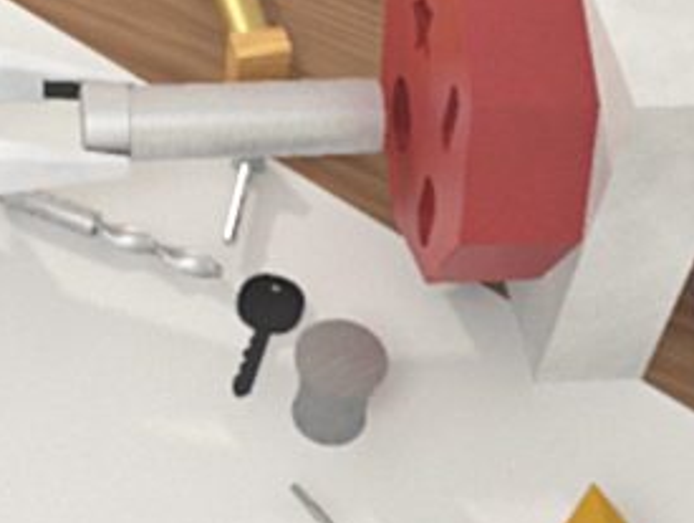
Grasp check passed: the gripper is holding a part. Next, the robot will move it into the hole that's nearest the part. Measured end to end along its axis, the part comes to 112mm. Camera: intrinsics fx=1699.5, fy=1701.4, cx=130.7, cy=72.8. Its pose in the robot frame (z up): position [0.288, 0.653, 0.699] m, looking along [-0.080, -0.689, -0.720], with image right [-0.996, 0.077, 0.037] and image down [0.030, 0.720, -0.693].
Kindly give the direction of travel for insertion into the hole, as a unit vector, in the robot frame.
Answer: [-1.00, 0.00, 0.00]
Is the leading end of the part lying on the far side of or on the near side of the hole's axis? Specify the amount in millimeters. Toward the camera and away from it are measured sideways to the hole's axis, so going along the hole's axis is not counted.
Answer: Unclear from this view: somewhere between 14.0 mm to the near side and 3.0 mm to the far side. A closer look or another angle would help.
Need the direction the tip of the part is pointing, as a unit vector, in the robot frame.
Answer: [-1.00, 0.00, 0.00]
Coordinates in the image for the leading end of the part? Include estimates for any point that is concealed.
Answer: (376, 115)
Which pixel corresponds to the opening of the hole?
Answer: (401, 114)
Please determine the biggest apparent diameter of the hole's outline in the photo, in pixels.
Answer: 77 px
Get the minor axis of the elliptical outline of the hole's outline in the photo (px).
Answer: 18 px
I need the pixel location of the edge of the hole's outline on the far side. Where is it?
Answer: (392, 114)
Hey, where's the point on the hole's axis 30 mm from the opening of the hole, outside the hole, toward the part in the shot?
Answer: (324, 116)
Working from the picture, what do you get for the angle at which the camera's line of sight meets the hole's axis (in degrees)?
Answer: 76 degrees
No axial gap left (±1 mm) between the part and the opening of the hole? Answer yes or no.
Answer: no
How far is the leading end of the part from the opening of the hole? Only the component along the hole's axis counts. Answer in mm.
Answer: 9.9 mm
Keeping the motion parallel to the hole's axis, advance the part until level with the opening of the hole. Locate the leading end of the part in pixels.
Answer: (401, 114)
